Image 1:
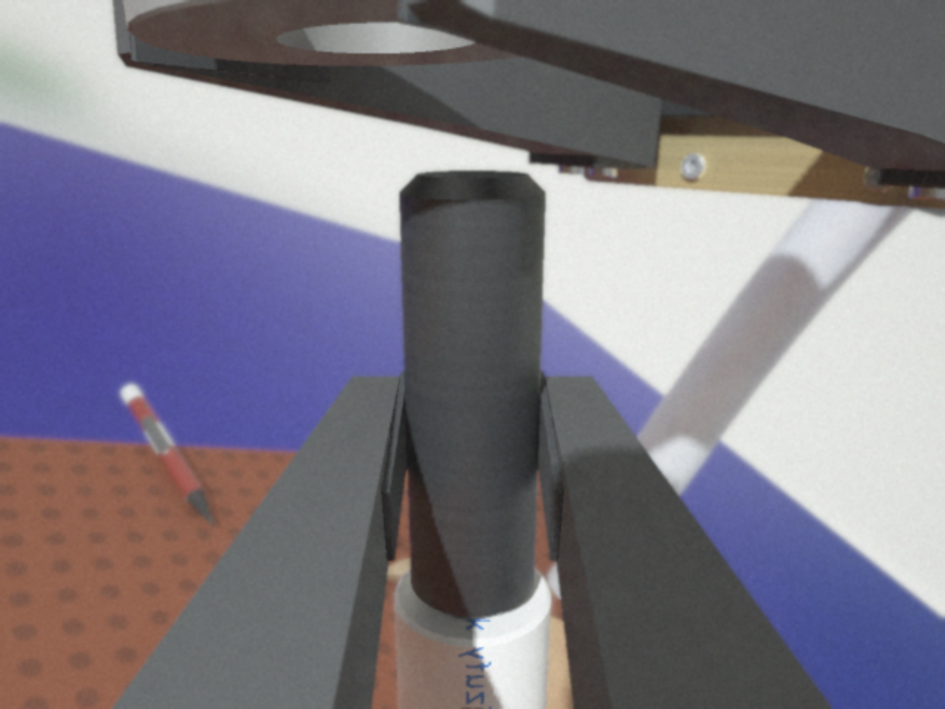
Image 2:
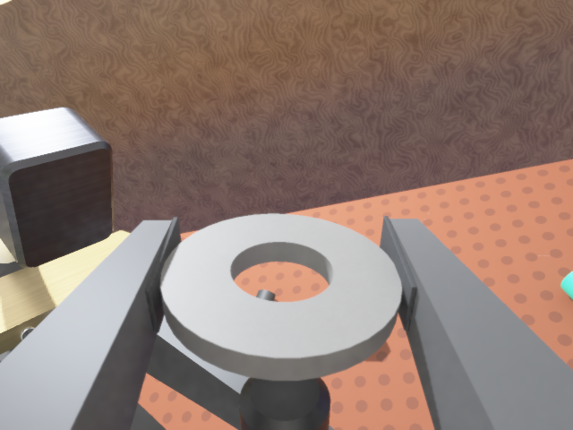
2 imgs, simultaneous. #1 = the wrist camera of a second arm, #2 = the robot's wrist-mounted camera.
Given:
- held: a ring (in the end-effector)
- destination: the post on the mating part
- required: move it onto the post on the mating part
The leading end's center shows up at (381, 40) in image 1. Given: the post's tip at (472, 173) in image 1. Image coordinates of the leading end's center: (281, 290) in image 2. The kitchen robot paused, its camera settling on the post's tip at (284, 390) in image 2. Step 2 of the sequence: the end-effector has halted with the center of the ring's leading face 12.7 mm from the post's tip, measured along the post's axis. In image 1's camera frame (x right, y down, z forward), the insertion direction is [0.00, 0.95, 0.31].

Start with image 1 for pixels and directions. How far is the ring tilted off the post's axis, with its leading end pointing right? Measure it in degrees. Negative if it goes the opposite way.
1

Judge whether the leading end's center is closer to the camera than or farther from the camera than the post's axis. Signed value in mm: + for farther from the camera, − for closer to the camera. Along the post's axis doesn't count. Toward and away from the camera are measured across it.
-8.4

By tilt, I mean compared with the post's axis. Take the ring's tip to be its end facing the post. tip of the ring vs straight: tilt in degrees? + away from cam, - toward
-2°

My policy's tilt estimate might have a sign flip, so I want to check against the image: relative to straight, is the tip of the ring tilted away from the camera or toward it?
The tip is tilted toward the camera.

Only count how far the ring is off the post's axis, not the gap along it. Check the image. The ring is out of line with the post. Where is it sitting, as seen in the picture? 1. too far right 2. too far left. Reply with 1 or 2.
2

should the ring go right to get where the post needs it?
yes
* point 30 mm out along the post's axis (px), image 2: (284, 246)
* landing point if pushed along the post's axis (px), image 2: (281, 340)
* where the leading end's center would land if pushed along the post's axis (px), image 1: (386, 180)

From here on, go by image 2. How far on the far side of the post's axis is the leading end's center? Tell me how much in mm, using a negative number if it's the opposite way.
12.3

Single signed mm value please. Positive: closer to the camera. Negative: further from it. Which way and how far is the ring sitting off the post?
-12.3
